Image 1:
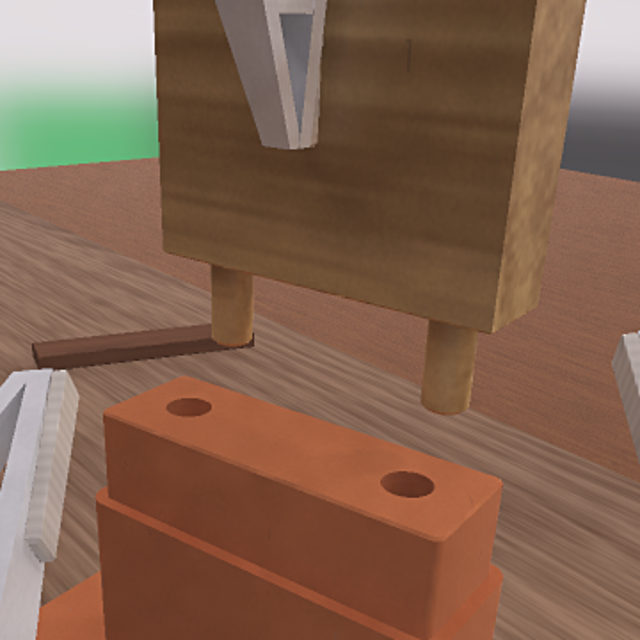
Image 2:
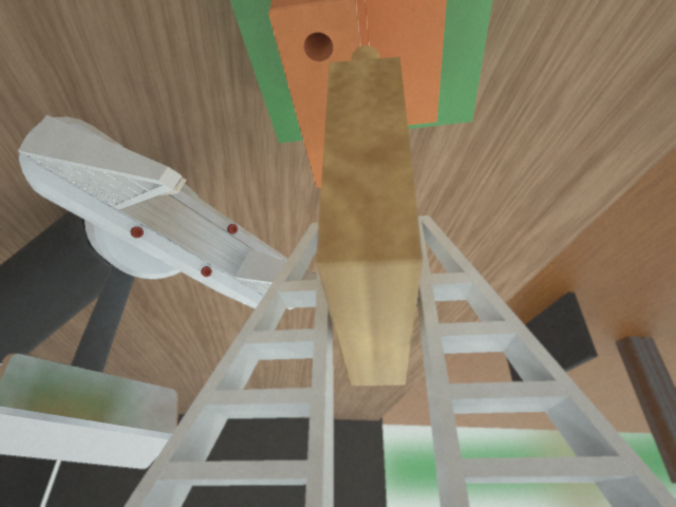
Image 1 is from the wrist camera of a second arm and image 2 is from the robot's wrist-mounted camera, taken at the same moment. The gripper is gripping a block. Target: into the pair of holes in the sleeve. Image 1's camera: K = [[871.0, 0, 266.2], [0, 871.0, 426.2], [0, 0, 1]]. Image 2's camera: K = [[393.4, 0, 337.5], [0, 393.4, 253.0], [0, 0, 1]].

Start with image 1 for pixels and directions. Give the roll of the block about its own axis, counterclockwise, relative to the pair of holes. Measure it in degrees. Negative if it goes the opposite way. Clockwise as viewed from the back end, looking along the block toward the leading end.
-2.3

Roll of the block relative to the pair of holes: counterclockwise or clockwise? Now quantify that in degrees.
2.3° clockwise

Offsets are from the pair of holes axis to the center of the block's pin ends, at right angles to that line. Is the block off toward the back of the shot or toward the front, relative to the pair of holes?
Toward the back

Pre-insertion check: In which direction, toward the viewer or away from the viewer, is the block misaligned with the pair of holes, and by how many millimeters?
Away from the viewer, 9 mm

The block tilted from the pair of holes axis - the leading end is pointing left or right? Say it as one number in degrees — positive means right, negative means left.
0.6
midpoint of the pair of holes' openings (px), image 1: [289, 442]
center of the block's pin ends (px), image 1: [329, 370]
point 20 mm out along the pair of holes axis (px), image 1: [294, 308]
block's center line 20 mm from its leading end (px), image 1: [336, 236]
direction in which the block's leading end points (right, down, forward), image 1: [-0.01, 0.89, 0.45]
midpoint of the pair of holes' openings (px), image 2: [331, 114]
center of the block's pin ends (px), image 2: [368, 128]
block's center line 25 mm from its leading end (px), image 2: [370, 200]
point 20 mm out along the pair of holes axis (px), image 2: [329, 165]
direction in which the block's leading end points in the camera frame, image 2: [0.02, -0.83, 0.55]
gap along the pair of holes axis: 8 mm
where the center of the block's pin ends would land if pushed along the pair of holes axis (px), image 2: [367, 109]
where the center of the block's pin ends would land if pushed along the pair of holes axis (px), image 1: [326, 418]
